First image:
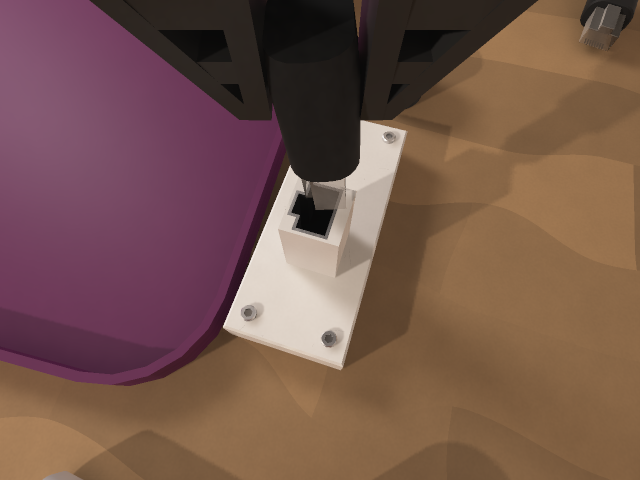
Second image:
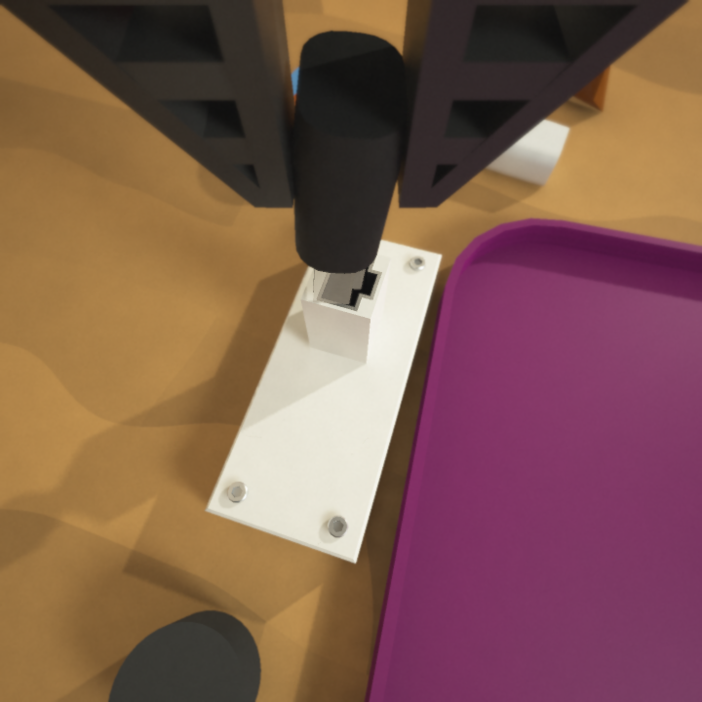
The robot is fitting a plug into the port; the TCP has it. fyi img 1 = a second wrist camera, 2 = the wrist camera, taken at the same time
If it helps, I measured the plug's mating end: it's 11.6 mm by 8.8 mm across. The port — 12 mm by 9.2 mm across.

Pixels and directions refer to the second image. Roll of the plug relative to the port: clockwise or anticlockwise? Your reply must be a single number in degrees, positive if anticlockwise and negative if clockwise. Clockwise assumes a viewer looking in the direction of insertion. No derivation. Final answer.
17
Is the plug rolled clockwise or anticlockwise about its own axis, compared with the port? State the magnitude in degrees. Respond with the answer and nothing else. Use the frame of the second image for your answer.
17° anticlockwise
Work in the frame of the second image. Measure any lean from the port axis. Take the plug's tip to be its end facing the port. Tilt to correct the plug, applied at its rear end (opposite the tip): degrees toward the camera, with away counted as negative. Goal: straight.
-2°
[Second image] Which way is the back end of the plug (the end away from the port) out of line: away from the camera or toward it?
Toward it
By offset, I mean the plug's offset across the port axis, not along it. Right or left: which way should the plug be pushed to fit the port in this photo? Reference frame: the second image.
It should be pushed to the right.
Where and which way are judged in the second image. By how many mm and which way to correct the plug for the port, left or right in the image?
3 mm right
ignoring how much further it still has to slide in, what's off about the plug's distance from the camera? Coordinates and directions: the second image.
it's too close
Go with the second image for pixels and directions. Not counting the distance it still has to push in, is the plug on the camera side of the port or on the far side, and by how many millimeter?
On the camera side, 3 mm.
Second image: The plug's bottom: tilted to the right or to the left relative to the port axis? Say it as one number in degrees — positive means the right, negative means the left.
-6
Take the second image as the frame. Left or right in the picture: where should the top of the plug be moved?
Left
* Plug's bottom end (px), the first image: (330, 187)
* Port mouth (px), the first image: (318, 209)
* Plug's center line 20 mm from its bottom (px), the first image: (322, 123)
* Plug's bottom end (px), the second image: (331, 276)
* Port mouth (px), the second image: (346, 277)
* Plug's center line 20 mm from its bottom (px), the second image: (339, 203)
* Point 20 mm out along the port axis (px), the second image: (346, 208)
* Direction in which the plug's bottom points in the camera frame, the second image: [-0.10, 0.38, 0.92]
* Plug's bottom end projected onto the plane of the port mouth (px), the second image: (332, 290)
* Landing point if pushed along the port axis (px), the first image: (330, 198)
